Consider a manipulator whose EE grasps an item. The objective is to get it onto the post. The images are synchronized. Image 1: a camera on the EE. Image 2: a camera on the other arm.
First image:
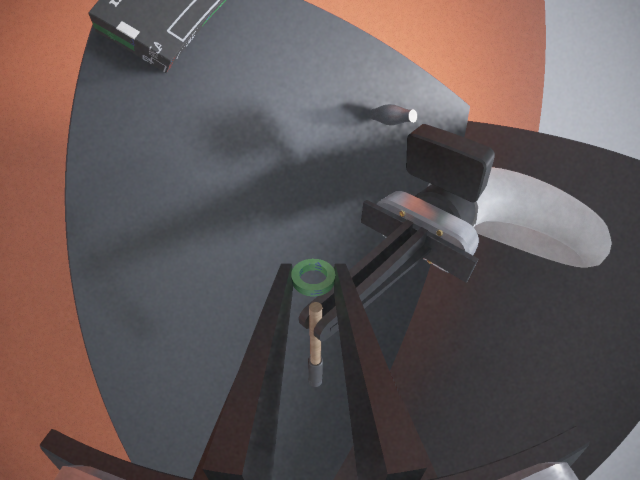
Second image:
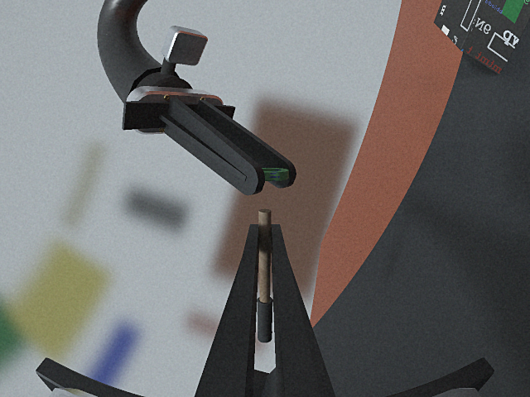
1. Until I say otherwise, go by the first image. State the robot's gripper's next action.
It's lined up and straight, so push it straight on.
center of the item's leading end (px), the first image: (313, 280)
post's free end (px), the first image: (315, 307)
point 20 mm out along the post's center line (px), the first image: (315, 281)
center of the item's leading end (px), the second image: (269, 178)
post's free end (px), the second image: (265, 210)
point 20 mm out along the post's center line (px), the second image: (265, 175)
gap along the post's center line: 18.5 mm
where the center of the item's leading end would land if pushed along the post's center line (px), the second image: (269, 211)
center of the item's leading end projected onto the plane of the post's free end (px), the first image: (313, 303)
